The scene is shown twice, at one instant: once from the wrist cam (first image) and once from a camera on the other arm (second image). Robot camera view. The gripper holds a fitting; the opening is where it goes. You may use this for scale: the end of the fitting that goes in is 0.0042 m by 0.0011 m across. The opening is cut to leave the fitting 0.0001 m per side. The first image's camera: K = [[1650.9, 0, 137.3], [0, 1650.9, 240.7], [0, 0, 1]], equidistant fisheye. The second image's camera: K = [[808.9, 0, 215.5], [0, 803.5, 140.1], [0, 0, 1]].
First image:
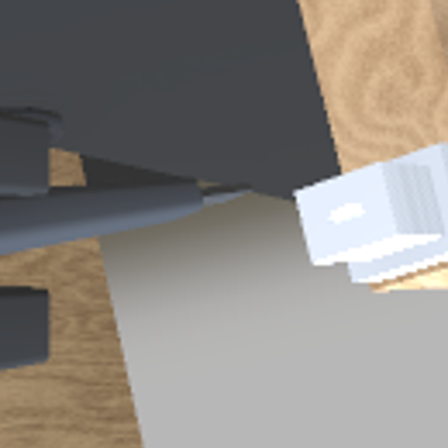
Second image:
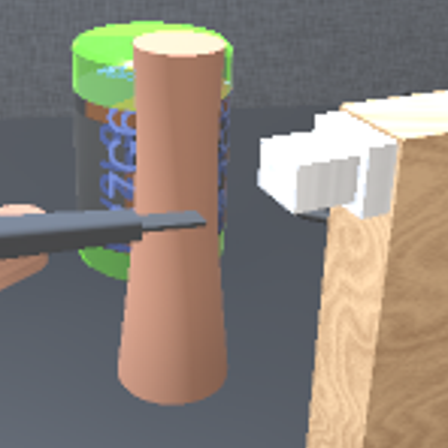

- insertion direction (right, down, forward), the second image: [0.90, -0.13, 0.41]
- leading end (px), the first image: (237, 191)
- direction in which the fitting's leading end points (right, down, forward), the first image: [0.59, -0.10, 0.80]

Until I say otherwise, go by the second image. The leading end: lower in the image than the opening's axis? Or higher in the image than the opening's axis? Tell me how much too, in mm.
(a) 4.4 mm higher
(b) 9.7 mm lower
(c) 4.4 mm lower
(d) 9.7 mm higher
c

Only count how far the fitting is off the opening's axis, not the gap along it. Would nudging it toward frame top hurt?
No

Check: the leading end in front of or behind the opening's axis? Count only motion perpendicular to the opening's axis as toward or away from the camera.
in front

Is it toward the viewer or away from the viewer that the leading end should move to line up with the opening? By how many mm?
1.5 mm away
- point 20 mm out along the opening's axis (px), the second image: (156, 196)
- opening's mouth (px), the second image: (277, 175)
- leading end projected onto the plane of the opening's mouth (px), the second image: (287, 203)
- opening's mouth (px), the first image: (345, 213)
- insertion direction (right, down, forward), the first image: [0.61, 0.00, 0.79]

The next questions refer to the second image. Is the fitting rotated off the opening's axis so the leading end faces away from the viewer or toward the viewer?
away
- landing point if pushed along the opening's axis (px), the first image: (312, 194)
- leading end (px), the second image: (201, 219)
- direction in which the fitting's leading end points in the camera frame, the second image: [0.89, -0.04, 0.45]

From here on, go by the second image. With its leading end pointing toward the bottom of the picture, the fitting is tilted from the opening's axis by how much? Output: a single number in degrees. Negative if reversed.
5.0
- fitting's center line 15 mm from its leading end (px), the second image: (102, 228)
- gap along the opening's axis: 14.4 mm
